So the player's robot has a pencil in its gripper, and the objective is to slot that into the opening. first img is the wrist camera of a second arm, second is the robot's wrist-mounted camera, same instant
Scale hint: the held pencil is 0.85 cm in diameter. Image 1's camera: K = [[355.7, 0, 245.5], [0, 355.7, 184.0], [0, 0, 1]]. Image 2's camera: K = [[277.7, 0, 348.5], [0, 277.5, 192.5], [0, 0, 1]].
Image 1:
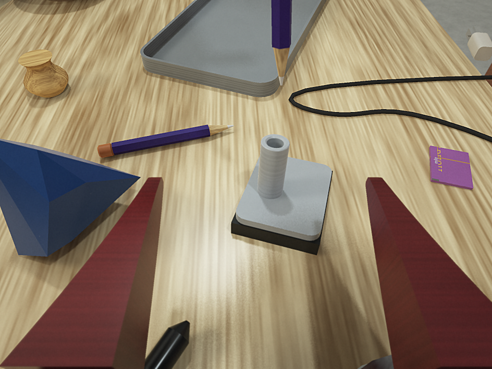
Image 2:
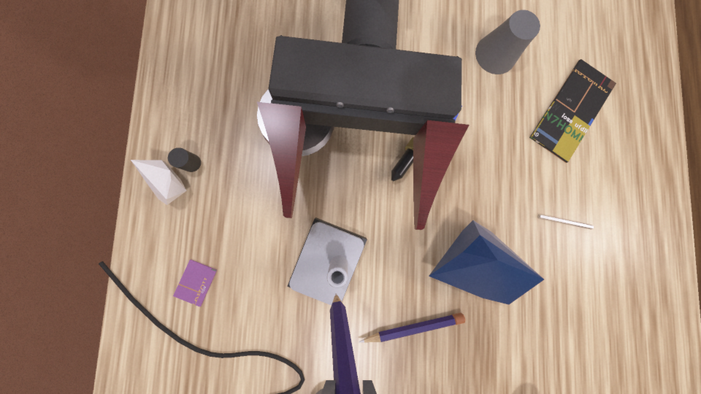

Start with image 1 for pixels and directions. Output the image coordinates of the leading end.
[281, 85]

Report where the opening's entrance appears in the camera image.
[275, 141]

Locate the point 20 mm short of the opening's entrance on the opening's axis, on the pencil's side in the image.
[279, 107]

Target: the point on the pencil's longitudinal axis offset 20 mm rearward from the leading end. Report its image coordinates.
[281, 39]

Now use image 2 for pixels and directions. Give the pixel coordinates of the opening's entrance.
[337, 277]

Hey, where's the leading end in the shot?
[335, 294]

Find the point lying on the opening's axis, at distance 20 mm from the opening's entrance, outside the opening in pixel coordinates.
[335, 288]

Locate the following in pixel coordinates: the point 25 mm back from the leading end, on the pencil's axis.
[338, 315]

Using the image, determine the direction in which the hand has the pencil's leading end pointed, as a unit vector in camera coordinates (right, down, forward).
[-0.10, -0.07, 0.99]

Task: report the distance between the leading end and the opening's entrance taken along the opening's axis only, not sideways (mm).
32.1

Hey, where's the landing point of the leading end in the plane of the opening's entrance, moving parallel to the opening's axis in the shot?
[338, 276]

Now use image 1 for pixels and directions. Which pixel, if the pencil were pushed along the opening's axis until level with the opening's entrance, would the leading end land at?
[274, 143]

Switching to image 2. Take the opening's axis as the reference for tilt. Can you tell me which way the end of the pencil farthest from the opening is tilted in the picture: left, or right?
Right

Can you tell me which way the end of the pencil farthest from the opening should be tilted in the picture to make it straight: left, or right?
Left

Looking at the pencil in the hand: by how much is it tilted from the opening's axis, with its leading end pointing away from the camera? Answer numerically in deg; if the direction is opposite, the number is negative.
-2

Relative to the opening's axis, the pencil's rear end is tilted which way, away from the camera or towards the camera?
Away
